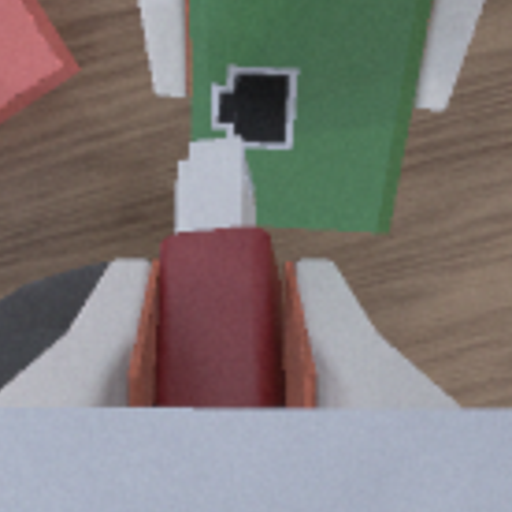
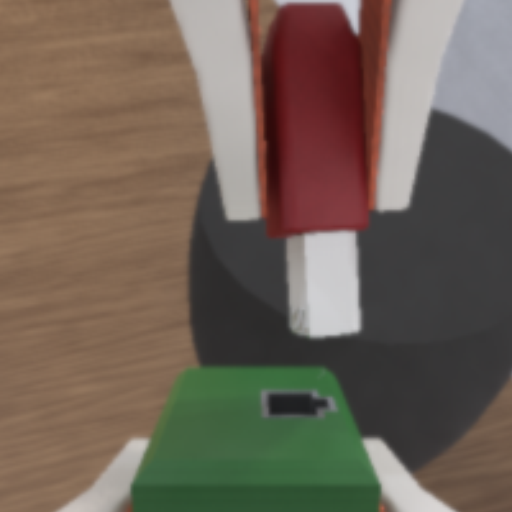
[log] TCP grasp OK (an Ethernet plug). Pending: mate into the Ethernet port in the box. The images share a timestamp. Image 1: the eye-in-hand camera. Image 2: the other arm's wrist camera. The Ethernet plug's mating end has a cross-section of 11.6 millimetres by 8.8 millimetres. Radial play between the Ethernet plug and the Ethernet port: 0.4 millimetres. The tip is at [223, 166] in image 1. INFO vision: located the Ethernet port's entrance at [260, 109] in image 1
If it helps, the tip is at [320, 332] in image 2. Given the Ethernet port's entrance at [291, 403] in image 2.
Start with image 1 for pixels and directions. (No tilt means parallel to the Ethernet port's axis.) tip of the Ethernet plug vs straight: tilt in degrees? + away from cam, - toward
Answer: -7°
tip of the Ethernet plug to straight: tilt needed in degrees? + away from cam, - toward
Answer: +7°
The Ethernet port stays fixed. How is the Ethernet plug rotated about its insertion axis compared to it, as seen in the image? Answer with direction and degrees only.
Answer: counterclockwise 11 degrees
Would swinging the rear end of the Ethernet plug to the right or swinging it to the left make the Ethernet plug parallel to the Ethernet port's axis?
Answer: Left
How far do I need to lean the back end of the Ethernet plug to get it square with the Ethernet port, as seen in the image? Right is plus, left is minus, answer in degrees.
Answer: -4°
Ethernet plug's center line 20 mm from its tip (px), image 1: [222, 298]
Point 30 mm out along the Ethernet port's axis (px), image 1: [250, 276]
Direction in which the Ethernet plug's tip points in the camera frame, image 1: [0.01, -0.79, 0.62]
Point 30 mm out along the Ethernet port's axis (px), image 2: [294, 208]
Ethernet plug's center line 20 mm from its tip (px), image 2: [314, 200]
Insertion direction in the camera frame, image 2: [0.00, 0.96, 0.27]
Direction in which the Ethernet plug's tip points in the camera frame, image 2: [0.07, 0.99, 0.16]
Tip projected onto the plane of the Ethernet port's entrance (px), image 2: [318, 402]
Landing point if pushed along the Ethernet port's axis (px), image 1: [228, 110]
